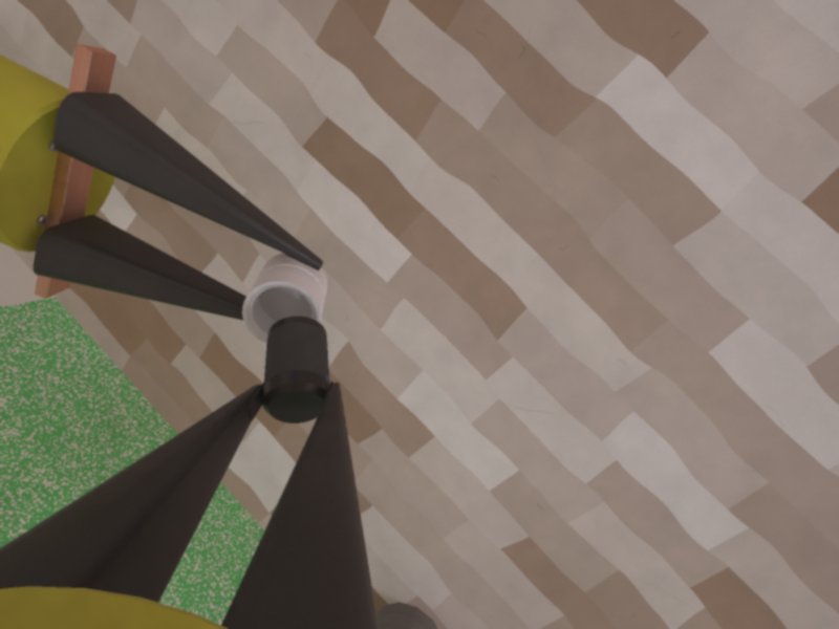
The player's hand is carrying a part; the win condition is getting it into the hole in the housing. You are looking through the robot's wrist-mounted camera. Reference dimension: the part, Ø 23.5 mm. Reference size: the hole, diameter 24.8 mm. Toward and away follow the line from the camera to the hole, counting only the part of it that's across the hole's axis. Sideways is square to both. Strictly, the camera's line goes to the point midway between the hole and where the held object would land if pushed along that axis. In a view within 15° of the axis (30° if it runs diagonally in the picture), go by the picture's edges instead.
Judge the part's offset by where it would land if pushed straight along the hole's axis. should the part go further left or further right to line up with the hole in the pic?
further left

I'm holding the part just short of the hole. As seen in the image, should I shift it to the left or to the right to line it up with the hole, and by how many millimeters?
To the left, 8 mm
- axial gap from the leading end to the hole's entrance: 7 mm
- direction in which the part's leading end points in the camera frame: [-0.18, -0.68, 0.71]
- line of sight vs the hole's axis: 30.1°
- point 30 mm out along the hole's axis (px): (267, 355)

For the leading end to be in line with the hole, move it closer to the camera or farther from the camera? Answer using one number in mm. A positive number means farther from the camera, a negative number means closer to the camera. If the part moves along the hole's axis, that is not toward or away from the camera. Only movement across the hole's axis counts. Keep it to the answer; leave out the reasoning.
-2

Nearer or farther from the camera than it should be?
farther
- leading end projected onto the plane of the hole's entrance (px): (300, 324)
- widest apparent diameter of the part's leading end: 49 px
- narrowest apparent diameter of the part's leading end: 33 px

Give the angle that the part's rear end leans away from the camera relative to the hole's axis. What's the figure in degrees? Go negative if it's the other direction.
+12.3
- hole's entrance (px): (281, 315)
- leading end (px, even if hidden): (297, 333)
